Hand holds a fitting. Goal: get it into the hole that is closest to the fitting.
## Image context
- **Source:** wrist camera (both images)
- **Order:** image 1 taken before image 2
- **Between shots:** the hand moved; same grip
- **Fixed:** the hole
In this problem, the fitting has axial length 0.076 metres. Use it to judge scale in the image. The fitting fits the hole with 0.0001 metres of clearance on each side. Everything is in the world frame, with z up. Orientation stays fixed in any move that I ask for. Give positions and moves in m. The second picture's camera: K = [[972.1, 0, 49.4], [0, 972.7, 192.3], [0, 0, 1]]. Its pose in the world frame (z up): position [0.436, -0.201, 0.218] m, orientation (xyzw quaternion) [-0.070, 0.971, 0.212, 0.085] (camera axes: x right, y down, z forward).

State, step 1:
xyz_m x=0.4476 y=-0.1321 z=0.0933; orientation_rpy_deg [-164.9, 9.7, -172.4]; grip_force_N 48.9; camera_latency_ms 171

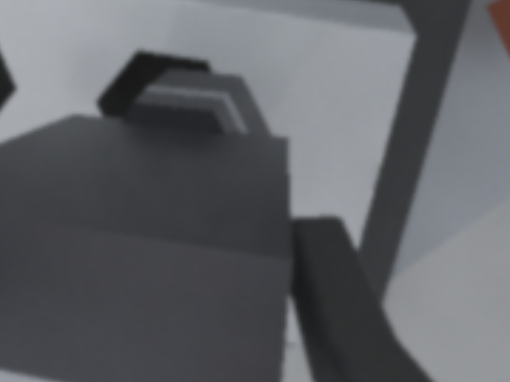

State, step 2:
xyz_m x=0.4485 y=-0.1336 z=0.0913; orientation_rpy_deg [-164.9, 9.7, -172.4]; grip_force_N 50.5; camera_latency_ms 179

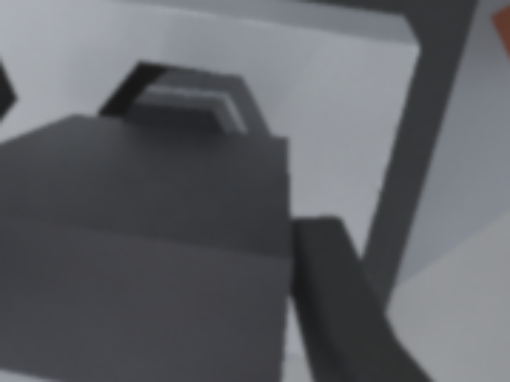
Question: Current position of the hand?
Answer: x=0.4485 y=-0.1336 z=0.0913
